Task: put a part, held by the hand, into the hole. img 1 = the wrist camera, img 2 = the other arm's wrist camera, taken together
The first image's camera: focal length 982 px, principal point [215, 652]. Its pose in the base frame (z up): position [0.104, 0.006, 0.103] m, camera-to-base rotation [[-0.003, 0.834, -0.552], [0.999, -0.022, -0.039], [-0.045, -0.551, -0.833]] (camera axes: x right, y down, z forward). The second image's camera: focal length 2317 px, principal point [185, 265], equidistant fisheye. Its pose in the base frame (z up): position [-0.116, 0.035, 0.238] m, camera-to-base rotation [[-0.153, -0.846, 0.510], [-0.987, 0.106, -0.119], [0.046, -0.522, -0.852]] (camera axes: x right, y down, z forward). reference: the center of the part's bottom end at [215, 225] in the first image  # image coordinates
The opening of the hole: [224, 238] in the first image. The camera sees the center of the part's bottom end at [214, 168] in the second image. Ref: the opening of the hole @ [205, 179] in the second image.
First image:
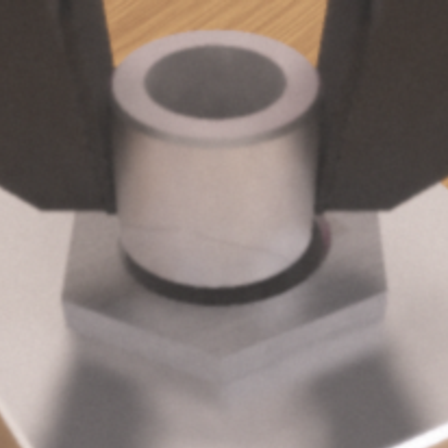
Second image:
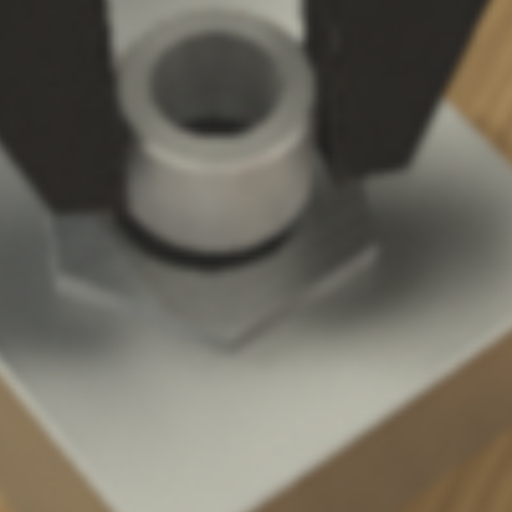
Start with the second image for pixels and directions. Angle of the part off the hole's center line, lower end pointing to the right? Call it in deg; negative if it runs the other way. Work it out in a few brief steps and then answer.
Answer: Lower end at [214, 168]
10 mm back along its center line: [215, 110]
If it were straight, that would be at [220, 111]
The difference has a component of 4.8 px to the left
At about 10.26 px/mm, that's 4.8 / 10.26 = 0.5 mm
Its top leans asin(0.5 / 10) = 3° that way, so its lower end points to the right
=> 3
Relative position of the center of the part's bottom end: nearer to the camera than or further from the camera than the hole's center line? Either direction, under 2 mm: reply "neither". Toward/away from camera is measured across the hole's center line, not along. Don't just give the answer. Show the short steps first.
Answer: The second image: lower end at [214, 168], hole at [205, 179]
The first image: lower end at [215, 225], hole at [224, 238]
Let g be the gap along the axis, d the offset away from the second image's camera, and s the offset to the right in the second image
s ≈ 0.8 mm
In the second image it looks 1.2 mm out along the axis: 0.56 g + 0.83 d = 1.2
In the first image it looks 1.3 mm out along the axis: 0.83 g - 0.53 d + 0.14 s = 1.3
Solving: g = 1.6 mm, d = 0.3 mm
=> neither
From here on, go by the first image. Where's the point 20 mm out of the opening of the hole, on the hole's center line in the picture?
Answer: [215, 30]
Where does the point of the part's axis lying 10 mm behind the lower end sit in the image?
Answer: [215, 128]
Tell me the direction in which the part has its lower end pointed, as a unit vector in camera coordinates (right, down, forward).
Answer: [0.00, 0.54, 0.84]
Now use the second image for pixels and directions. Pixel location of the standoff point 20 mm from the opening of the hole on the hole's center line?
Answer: [217, 62]
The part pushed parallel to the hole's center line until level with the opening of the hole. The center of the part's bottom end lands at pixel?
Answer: [213, 177]
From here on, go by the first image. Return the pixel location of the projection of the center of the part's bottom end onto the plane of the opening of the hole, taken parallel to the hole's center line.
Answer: [216, 239]
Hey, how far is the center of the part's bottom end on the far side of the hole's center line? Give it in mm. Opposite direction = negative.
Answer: -0.2
